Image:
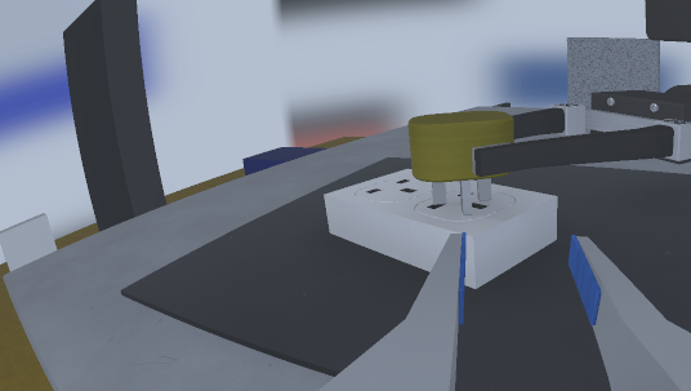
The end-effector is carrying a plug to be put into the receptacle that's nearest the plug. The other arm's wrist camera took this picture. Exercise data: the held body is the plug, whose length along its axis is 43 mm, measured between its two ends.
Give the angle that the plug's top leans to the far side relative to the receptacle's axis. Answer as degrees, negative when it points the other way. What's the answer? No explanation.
0
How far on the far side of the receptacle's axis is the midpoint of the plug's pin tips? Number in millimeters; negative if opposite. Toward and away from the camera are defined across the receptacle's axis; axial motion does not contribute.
-7.9
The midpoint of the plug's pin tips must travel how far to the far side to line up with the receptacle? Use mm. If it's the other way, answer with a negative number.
7.9
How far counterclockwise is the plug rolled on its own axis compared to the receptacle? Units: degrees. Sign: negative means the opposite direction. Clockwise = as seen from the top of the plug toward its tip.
-41
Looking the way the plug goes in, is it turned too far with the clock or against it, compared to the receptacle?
With it
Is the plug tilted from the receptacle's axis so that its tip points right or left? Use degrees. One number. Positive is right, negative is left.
0
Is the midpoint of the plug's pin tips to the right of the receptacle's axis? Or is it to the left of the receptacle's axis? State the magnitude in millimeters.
left, 0.5 mm
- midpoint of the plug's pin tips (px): (464, 207)
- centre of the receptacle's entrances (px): (465, 203)
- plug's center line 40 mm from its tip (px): (460, 122)
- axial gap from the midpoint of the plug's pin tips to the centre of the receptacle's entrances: 0.4 mm
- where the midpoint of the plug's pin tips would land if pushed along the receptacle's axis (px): (464, 208)
